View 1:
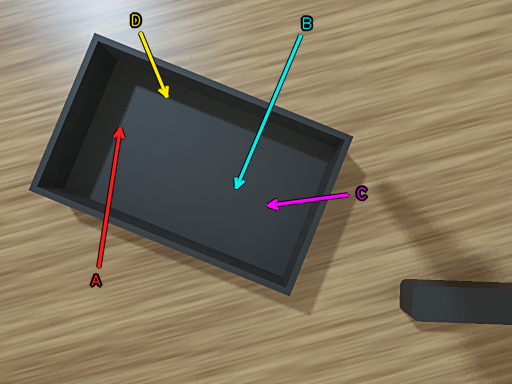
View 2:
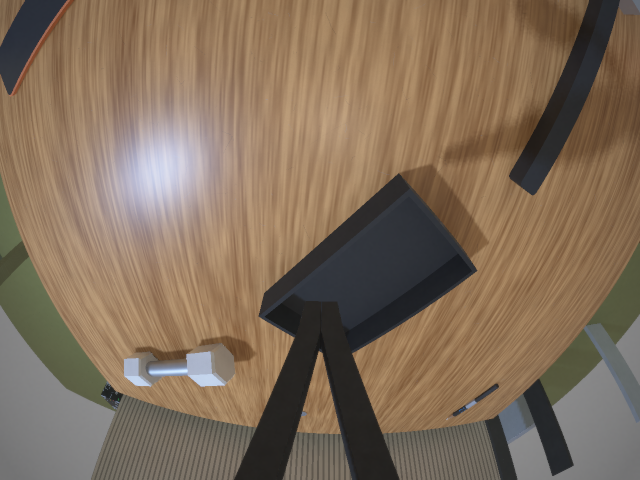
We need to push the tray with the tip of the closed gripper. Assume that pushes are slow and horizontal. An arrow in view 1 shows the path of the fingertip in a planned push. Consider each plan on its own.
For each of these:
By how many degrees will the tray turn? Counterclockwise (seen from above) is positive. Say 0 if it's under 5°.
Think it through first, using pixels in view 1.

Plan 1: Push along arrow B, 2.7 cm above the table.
Center of mass: (197, 166)
Path: (300, 35) to (236, 187)
Looking along the push, its line passes 3.1 cm left of the center of mass.
Pushing on the left turns it clockwise.
Answer: -27

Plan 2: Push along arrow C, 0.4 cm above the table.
Center of mass: (197, 166)
Path: (347, 194) to (268, 205)
Looking along the push, its line passes 3.2 cm left of the center of mass.
Pushing on the left turns it clockwise.
Answer: -7
